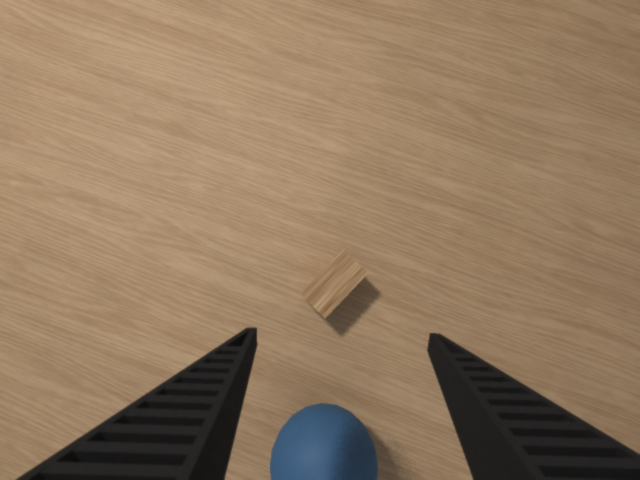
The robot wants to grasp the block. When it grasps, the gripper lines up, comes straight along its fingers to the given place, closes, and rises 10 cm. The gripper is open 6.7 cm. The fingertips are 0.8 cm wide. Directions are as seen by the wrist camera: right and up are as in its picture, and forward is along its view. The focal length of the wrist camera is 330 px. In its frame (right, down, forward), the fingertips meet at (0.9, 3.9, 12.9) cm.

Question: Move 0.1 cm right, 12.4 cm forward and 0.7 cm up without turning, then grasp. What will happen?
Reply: It's held firmly, and lifts cleanly.
